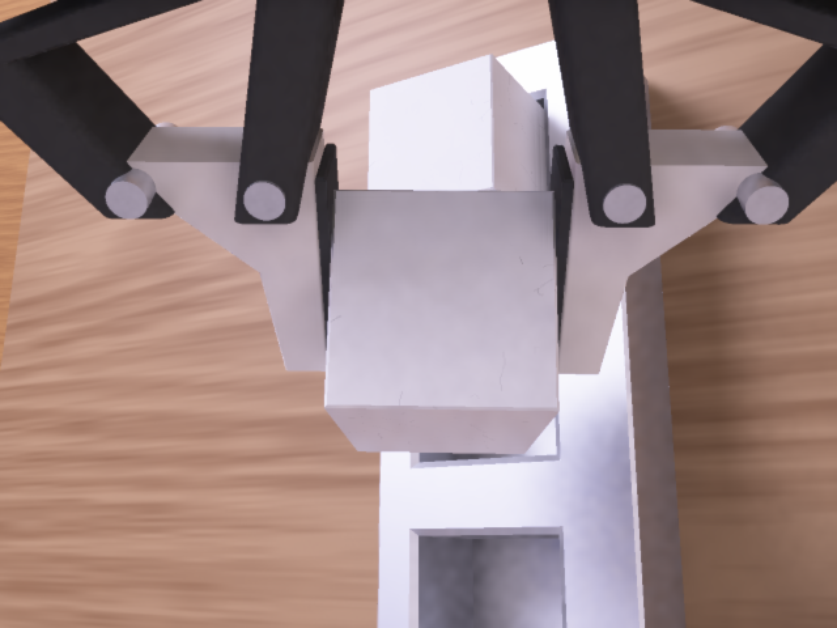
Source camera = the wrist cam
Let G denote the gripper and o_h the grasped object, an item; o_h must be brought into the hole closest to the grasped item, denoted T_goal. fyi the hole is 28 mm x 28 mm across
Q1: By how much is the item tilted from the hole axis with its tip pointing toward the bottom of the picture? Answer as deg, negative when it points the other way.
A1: 11

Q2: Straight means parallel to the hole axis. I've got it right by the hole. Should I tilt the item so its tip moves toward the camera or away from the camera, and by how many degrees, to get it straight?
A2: Tip toward the camera, 27°

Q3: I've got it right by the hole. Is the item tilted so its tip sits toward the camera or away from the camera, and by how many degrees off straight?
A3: Tip away from the camera, 27°

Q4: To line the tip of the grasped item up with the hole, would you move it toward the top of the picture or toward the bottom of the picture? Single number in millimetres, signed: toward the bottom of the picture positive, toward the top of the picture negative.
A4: -0.6
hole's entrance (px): (480,382)
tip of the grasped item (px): (441,371)

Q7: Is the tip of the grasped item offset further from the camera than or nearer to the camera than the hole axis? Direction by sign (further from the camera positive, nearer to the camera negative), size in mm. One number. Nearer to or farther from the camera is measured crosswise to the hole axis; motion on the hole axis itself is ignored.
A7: -6.5

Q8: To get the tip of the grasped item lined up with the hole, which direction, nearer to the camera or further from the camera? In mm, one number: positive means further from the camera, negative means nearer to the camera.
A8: 6.5
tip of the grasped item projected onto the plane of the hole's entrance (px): (508,396)
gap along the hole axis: 25.3 mm
